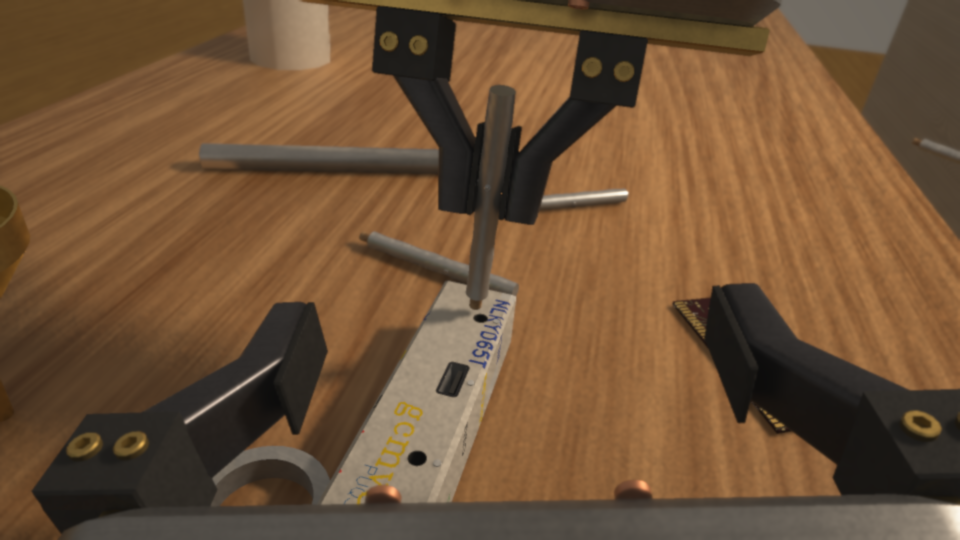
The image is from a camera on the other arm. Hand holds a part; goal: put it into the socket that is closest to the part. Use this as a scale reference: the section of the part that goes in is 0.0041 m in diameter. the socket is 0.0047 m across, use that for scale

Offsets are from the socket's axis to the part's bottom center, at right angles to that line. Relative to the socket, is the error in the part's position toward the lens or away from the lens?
Away from the lens

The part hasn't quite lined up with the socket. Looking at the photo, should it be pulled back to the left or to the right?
It should be pulled back to the right.

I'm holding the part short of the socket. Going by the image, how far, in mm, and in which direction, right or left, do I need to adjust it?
2.1 mm, right

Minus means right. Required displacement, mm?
-2.1 mm

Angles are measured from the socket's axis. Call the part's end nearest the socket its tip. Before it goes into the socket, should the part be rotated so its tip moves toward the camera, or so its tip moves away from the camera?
It should be rotated so its tip moves toward the camera.

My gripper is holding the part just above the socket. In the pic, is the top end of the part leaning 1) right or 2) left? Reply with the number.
1
